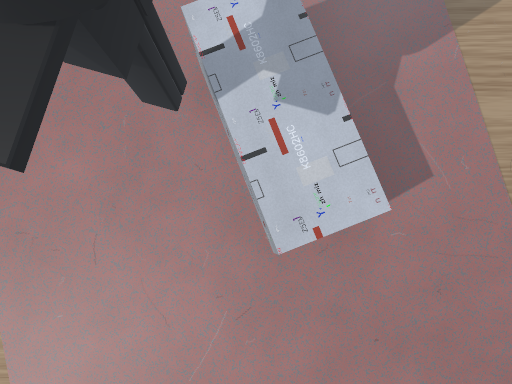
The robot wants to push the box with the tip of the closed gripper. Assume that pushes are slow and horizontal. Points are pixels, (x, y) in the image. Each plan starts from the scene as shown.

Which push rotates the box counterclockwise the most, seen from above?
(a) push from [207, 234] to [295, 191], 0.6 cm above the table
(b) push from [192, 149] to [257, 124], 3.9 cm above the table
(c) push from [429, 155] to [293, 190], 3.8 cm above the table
(a)
